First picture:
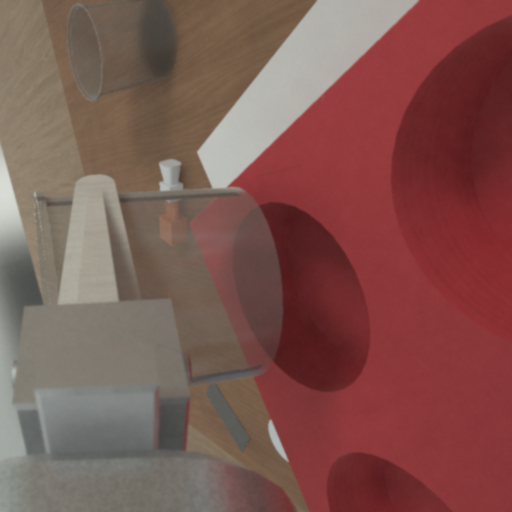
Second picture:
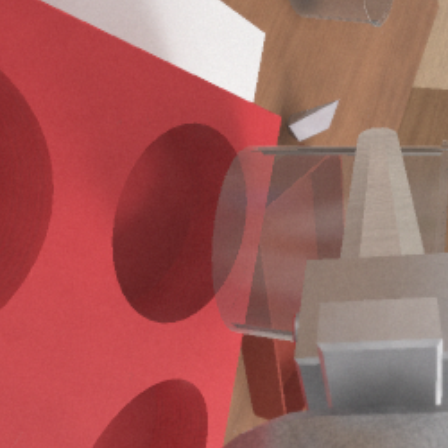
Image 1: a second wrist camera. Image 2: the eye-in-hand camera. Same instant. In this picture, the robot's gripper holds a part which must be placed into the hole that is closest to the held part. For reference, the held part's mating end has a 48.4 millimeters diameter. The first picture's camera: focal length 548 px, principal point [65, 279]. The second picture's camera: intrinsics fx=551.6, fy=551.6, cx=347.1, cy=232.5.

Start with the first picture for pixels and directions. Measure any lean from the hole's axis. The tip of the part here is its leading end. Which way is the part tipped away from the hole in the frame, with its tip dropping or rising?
dropping

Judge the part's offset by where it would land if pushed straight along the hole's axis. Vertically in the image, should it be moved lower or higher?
Lower

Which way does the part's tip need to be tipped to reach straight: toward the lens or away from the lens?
Away from the lens, by 7°.
